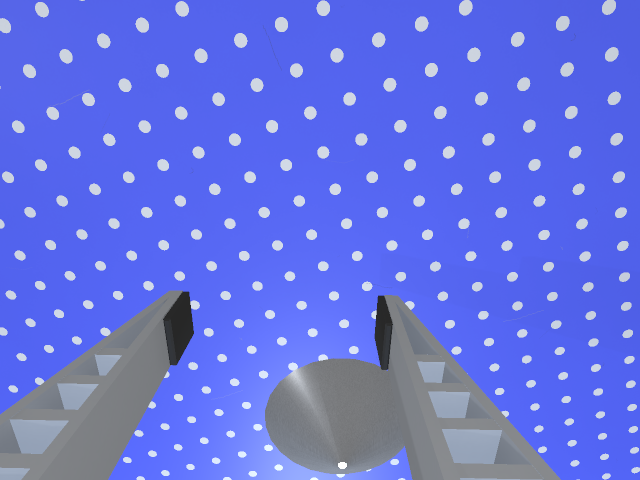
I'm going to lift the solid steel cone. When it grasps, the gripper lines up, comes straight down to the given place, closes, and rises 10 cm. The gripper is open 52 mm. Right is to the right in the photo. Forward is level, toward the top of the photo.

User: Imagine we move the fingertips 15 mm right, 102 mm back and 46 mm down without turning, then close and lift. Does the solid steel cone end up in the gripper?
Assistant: No

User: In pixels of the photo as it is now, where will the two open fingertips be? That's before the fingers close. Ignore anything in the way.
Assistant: (277, 443) and (382, 445)

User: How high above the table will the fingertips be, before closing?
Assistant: 15 mm
